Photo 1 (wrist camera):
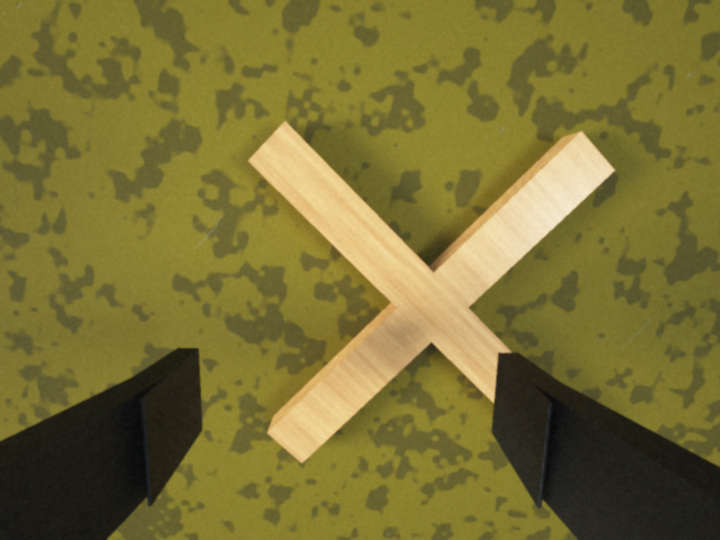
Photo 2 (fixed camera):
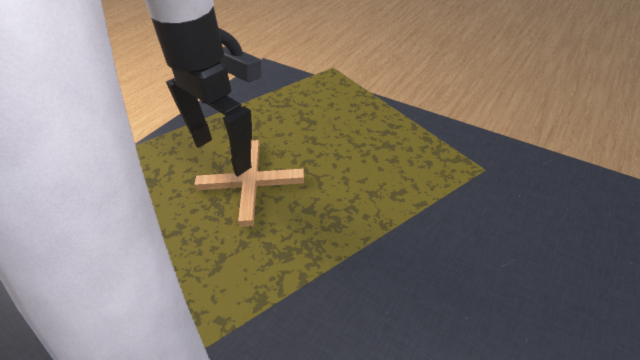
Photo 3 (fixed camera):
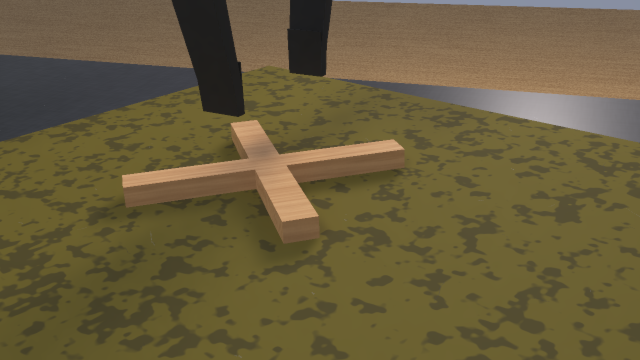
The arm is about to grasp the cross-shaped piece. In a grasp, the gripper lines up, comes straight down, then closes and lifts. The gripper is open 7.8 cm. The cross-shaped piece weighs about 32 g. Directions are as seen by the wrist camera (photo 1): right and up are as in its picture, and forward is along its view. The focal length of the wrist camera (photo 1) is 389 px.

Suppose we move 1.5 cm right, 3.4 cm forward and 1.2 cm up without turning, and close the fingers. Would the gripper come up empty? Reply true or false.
true

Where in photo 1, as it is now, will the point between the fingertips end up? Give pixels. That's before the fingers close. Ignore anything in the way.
(394, 328)
